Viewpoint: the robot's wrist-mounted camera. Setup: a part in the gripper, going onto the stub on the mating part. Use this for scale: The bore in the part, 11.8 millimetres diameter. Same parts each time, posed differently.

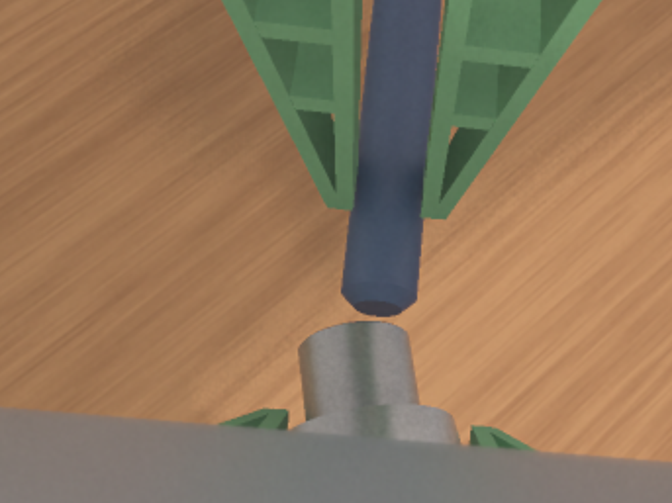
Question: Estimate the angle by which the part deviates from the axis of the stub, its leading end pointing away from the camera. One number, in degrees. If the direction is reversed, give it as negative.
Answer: +7
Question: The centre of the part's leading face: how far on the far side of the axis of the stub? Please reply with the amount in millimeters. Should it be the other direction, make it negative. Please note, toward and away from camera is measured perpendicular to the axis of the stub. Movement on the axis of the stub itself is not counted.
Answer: +4
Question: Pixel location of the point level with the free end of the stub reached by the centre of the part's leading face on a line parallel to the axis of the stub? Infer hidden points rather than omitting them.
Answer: [357, 314]
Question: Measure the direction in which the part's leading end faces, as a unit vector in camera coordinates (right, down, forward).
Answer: [-0.17, -0.90, 0.39]
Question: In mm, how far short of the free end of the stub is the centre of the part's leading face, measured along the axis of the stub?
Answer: 4 mm

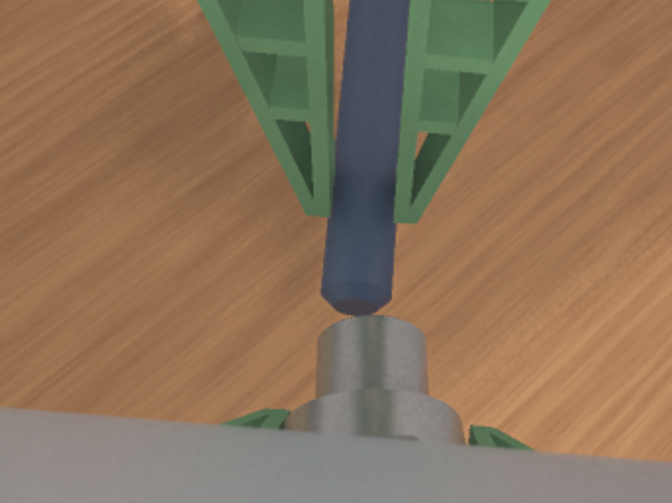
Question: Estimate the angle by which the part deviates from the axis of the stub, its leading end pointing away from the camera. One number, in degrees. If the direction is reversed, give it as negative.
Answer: +10
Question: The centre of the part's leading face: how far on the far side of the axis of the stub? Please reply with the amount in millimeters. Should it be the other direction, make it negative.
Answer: -4
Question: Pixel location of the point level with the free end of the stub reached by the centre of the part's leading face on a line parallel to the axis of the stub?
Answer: [375, 299]
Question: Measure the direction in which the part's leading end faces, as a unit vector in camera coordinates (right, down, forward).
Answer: [-0.06, -0.85, 0.52]
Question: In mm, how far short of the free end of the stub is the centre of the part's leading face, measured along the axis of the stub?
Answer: 7 mm

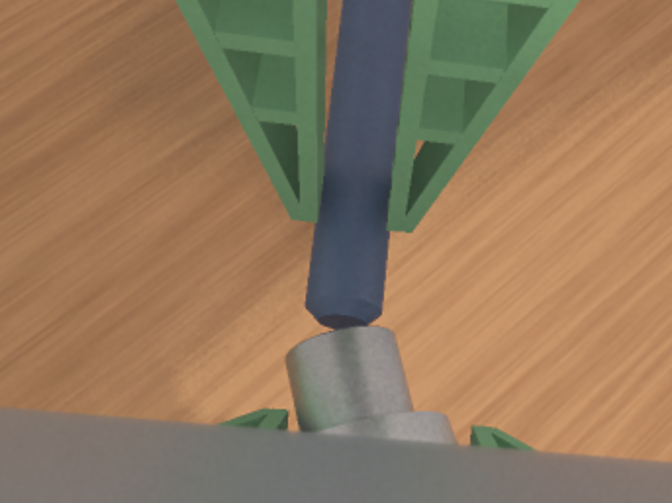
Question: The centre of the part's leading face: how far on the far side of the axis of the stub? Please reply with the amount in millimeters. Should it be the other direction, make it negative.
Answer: +3
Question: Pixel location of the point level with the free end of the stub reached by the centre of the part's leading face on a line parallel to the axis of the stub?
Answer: [342, 329]
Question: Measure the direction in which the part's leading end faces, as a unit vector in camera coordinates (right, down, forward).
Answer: [-0.25, -0.92, 0.30]
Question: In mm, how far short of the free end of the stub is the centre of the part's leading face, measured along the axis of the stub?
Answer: 3 mm

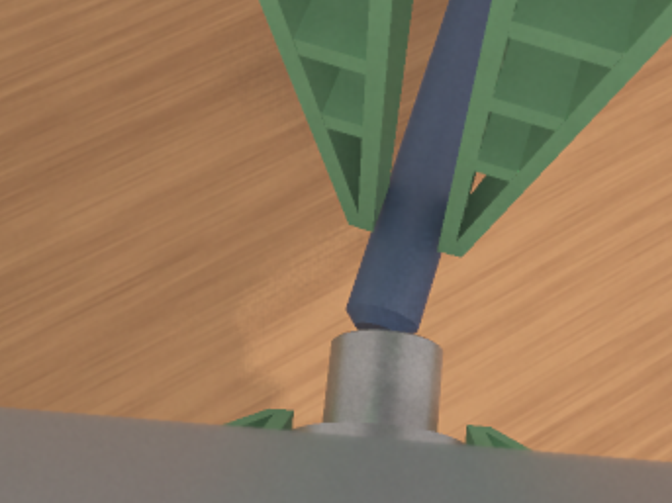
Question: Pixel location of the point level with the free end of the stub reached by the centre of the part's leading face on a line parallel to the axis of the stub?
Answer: [391, 336]
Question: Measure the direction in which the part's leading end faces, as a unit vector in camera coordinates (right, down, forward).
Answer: [0.06, -0.94, 0.33]
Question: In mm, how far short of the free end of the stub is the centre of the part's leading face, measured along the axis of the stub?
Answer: 2 mm
